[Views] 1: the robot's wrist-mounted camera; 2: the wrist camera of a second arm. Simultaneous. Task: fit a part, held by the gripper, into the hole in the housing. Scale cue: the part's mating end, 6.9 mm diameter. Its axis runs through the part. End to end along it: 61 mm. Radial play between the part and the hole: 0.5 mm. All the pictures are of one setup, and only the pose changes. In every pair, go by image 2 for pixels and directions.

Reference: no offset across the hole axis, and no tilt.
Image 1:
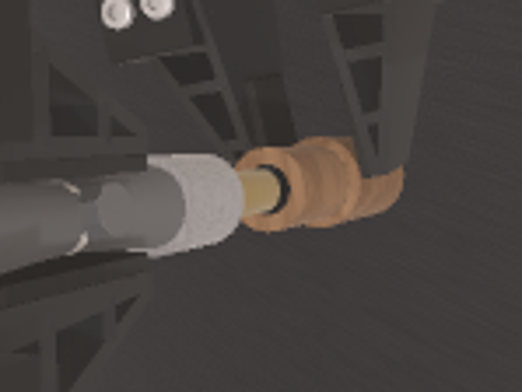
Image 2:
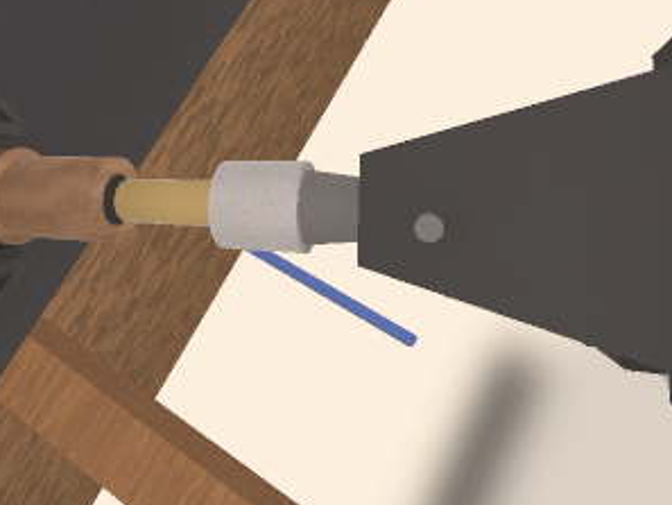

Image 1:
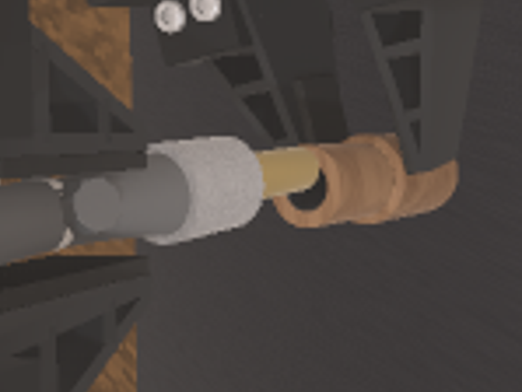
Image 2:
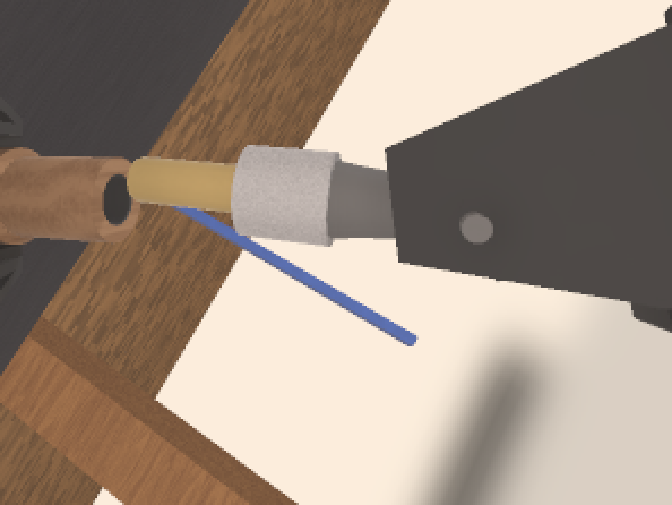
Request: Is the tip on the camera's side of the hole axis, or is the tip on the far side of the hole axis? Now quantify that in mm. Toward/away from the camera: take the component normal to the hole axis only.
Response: Camera's side, 3 mm

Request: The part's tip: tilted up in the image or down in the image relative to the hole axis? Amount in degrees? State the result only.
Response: Up, 4 deg

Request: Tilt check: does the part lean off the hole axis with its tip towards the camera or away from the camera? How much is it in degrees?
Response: Towards, 3 deg

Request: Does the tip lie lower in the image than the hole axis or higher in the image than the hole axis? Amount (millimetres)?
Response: Higher, 3 mm

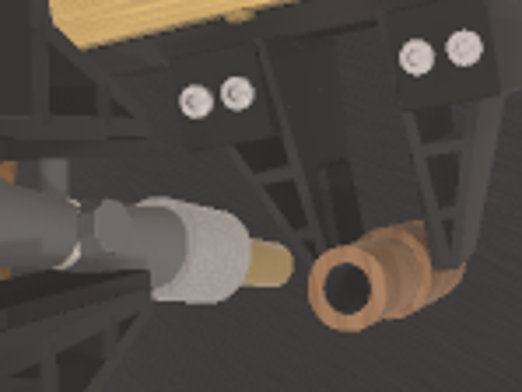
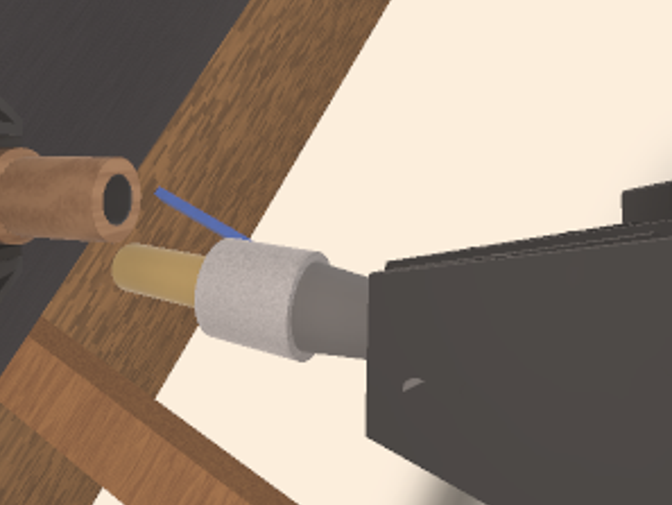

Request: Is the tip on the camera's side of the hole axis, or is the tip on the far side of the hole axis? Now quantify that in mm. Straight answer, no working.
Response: Camera's side, 4 mm

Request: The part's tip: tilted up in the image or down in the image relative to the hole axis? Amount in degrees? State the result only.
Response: Up, 4 deg

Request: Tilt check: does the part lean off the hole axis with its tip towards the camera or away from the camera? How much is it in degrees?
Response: Away, 11 deg

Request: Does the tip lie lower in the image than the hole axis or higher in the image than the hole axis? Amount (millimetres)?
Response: Lower, 10 mm
